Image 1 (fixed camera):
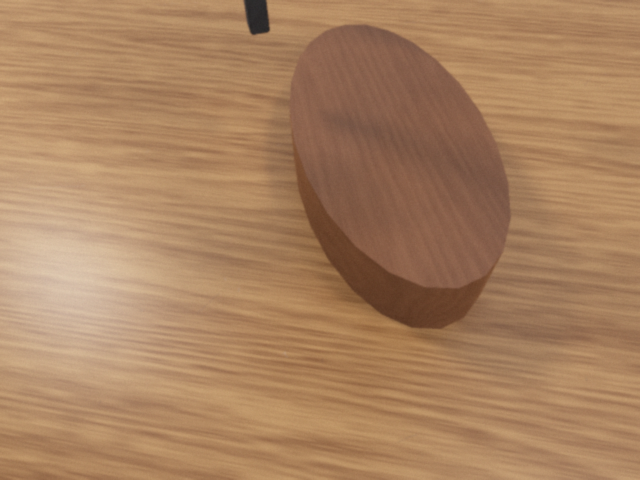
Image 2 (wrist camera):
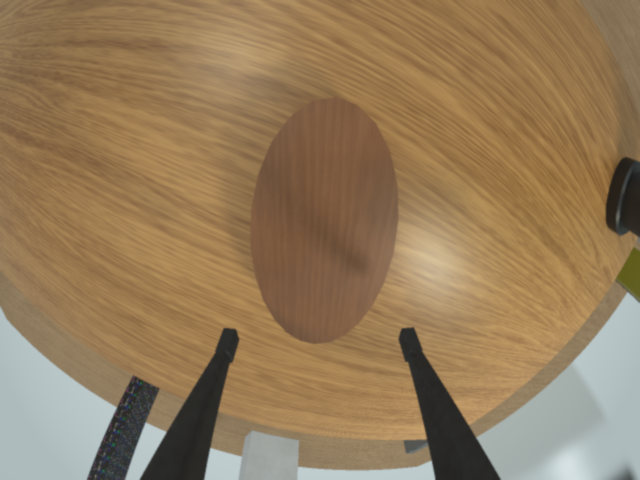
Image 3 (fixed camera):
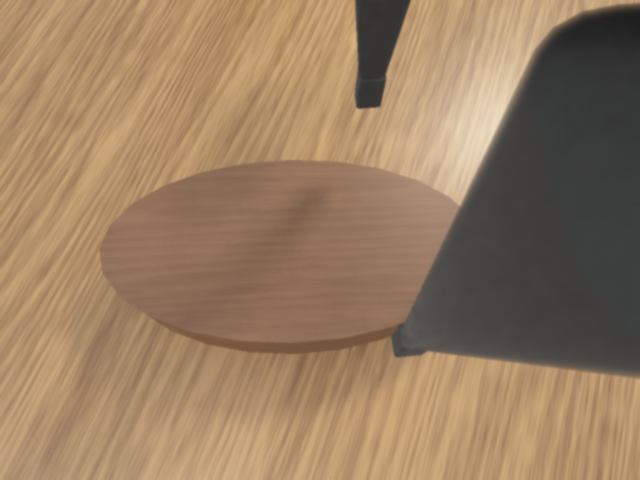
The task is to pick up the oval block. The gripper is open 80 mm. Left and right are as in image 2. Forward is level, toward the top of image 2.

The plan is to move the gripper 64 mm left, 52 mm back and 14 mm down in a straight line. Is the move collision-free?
Yes.
